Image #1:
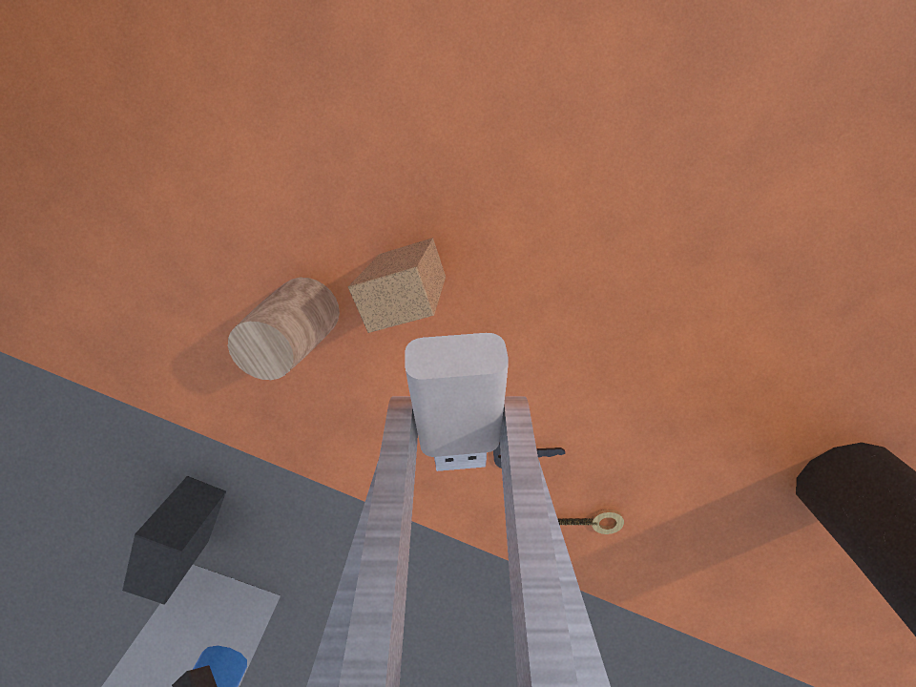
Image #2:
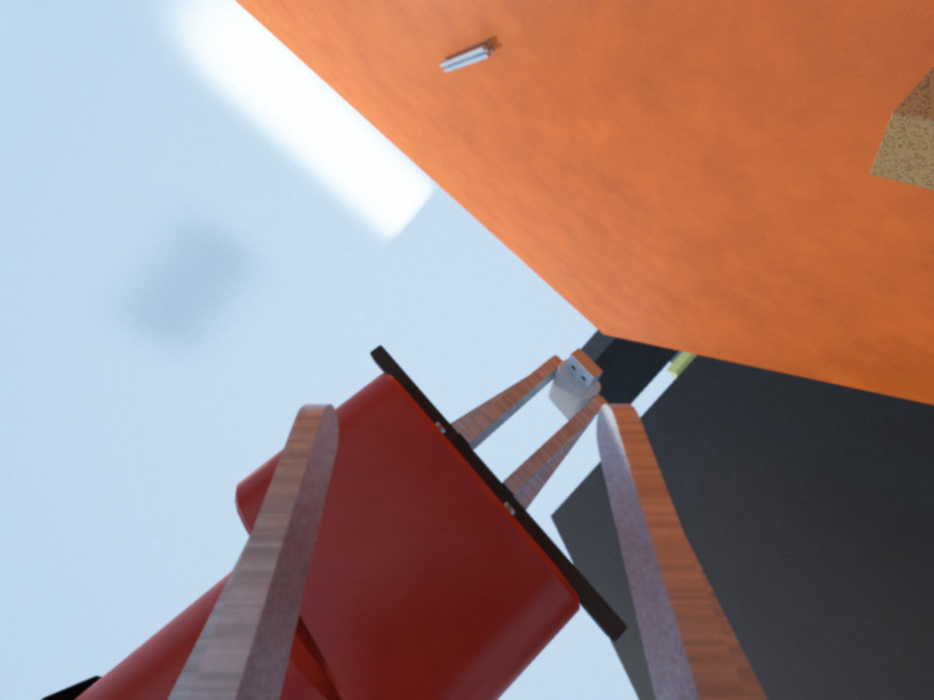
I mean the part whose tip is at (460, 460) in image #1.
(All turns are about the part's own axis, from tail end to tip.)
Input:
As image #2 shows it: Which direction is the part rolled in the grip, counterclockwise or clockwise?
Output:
clockwise

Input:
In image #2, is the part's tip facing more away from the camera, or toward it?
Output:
toward
